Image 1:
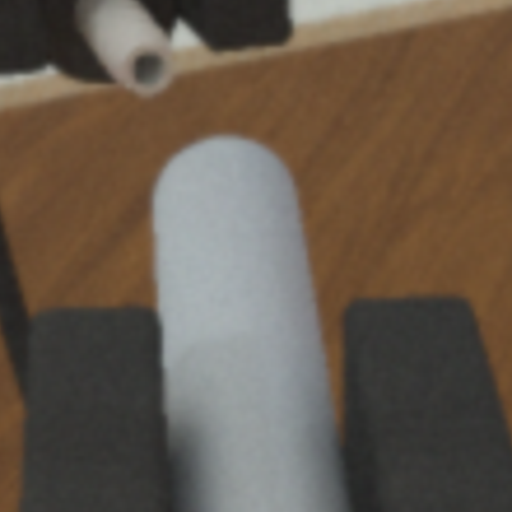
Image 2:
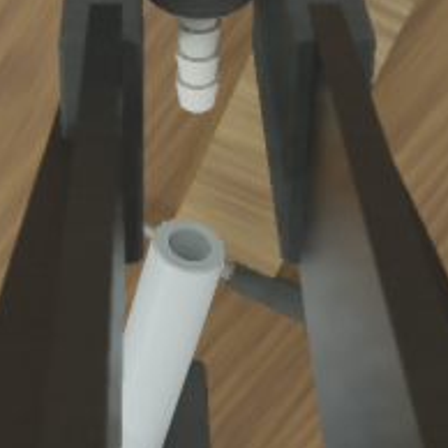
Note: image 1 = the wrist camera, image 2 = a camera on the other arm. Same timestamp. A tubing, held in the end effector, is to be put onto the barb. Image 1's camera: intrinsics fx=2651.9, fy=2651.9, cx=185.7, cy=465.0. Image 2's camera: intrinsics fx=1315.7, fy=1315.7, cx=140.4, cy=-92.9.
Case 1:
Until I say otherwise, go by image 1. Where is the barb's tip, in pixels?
[148, 69]
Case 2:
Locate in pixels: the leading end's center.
[225, 203]
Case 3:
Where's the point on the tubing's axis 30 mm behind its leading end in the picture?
[248, 410]
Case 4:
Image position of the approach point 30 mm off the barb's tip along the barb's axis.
[258, 212]
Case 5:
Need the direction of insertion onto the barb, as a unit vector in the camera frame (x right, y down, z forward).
[-0.24, -0.43, 0.87]
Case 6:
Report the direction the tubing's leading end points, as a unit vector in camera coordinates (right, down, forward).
[-0.03, -0.46, 0.89]
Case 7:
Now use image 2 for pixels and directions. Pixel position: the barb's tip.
[196, 101]
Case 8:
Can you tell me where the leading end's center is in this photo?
[189, 244]
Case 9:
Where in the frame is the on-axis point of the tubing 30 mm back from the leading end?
[138, 406]
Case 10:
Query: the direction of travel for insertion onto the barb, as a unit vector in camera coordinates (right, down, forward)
[0.00, -0.87, -0.49]
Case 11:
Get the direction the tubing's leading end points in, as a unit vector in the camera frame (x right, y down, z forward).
[0.21, -0.84, -0.50]
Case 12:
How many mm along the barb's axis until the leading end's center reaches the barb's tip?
23 mm
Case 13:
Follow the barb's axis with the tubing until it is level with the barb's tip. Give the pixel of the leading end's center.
[192, 91]
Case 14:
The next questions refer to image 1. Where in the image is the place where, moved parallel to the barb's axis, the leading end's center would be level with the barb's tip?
[143, 93]
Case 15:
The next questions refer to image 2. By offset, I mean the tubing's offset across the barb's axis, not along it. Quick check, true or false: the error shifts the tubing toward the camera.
False
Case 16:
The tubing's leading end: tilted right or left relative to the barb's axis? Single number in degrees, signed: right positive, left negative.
12
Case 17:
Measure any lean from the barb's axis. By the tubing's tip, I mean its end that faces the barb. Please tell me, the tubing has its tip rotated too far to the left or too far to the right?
Too far to the right.
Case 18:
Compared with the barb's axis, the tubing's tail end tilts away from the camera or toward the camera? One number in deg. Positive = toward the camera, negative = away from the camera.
0
